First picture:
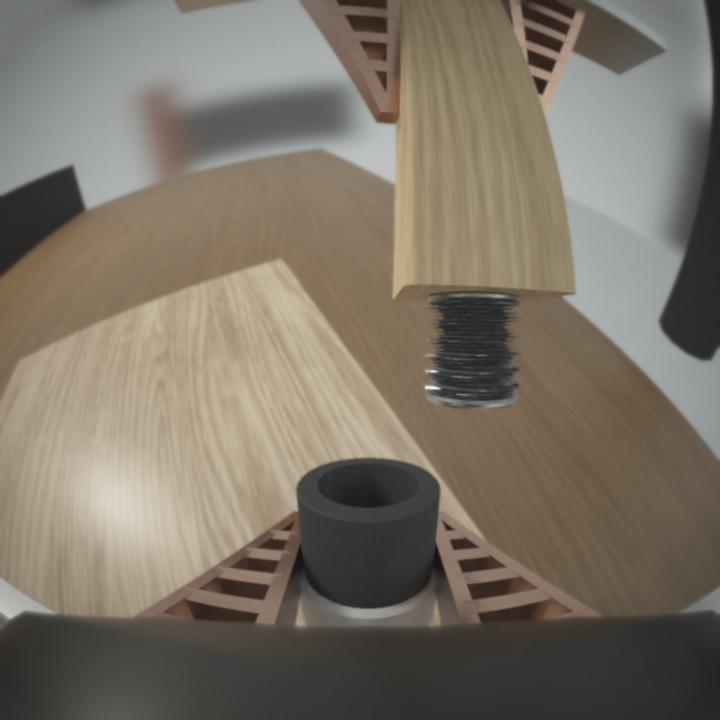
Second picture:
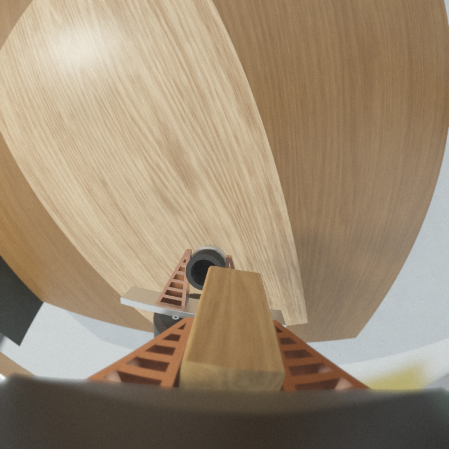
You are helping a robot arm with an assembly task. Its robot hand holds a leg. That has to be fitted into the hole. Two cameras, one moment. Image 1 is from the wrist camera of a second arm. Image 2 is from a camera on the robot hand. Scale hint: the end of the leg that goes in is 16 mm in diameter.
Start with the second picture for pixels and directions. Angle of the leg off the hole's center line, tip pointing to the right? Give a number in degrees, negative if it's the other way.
0

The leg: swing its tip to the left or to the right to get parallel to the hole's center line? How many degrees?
0°

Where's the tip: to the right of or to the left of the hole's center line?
right
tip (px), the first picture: (471, 399)
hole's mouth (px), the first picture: (368, 482)
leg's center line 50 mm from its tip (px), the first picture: (461, 118)
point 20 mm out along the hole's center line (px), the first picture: (368, 363)
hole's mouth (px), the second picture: (204, 273)
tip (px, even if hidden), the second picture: (231, 282)
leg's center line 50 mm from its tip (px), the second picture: (230, 330)
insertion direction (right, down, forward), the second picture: [0.04, -0.08, 1.00]
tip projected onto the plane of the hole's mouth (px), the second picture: (231, 275)
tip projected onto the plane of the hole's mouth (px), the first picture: (466, 476)
